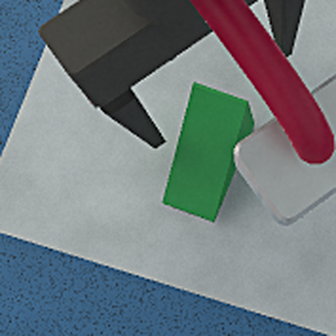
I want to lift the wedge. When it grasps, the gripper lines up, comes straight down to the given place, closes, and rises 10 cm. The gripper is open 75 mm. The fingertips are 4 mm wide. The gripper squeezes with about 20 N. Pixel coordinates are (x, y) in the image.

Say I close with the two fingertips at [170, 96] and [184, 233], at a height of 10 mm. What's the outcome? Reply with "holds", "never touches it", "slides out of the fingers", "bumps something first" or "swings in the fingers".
slides out of the fingers
